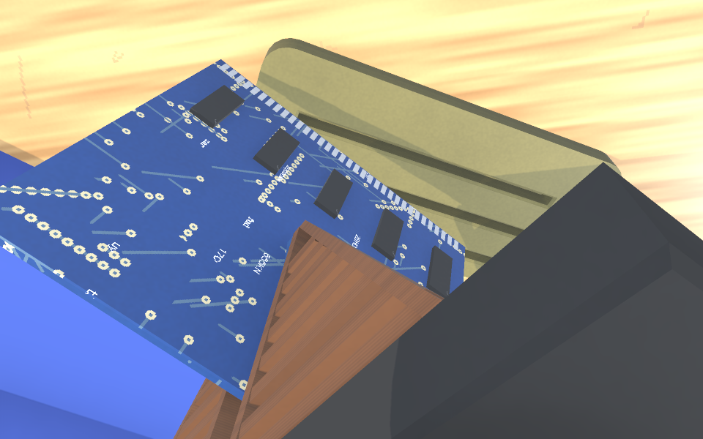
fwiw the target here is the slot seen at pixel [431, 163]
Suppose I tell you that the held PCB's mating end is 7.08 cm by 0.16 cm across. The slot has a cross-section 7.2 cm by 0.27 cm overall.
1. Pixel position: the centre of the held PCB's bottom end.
(347, 159)
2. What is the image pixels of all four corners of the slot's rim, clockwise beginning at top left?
(300, 113), (552, 198), (546, 206), (297, 123)
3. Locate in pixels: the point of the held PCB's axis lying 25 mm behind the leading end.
(317, 215)
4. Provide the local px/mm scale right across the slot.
3.9
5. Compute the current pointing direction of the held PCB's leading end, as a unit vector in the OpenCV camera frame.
[0.22, -0.52, 0.82]
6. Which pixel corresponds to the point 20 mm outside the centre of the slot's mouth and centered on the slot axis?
(443, 207)
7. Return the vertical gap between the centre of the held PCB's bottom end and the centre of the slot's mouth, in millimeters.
11
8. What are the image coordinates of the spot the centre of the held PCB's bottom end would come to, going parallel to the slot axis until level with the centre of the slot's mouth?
(347, 138)
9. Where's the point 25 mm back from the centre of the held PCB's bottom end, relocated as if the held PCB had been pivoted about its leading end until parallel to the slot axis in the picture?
(346, 225)
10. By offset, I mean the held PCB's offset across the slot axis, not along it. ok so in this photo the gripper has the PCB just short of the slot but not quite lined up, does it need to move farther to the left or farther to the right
farther to the right
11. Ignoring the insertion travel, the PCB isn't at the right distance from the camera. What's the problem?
It's too close to the camera.
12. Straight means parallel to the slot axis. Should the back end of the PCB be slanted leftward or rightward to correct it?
It should be slanted rightward.
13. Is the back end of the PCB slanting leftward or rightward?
It slants leftward.
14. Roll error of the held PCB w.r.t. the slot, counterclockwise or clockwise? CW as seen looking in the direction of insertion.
Clockwise
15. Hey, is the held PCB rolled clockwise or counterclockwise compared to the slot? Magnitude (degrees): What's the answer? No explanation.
15 deg clockwise
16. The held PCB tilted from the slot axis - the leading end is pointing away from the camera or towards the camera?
Away
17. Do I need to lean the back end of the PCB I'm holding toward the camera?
No.
